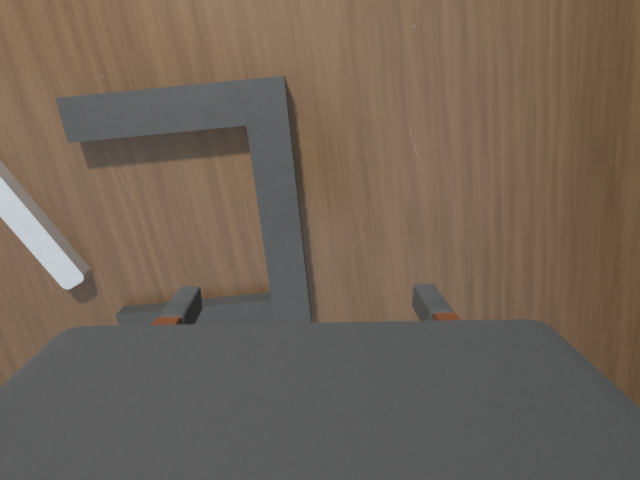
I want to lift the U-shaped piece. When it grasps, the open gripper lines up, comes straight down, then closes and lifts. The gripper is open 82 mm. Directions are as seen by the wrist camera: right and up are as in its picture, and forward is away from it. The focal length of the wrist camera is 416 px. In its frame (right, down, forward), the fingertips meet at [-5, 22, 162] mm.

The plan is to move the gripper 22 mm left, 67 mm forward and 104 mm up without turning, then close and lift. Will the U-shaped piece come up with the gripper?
No.

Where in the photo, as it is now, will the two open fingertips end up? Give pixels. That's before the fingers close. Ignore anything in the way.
[197, 90] and [346, 90]
